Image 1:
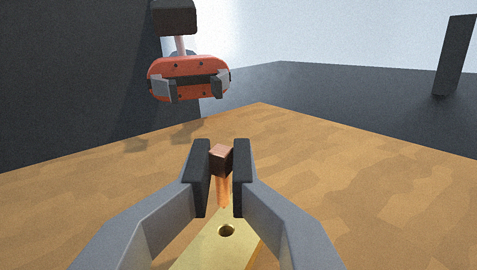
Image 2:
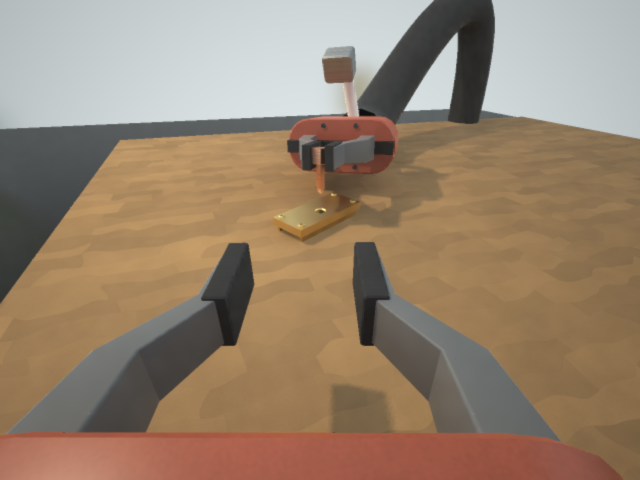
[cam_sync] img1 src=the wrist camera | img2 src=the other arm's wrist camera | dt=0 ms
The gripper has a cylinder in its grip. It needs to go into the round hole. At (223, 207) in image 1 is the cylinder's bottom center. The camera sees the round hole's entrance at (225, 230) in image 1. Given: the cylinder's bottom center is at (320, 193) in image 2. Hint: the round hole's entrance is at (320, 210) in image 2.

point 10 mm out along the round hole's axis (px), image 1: (224, 216)

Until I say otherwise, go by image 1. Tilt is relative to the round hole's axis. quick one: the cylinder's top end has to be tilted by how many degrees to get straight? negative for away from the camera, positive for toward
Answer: -7°

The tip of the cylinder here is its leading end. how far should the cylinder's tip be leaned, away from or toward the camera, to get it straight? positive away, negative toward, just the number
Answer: -7°
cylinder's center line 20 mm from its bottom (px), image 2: (320, 170)
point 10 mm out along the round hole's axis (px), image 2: (320, 200)

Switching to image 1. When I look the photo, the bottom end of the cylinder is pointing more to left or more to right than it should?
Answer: left
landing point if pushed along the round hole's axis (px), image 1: (226, 230)
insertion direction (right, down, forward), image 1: [0.07, 0.92, 0.39]
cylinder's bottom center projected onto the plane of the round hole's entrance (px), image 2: (320, 210)
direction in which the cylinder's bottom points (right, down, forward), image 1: [0.01, 0.87, 0.50]
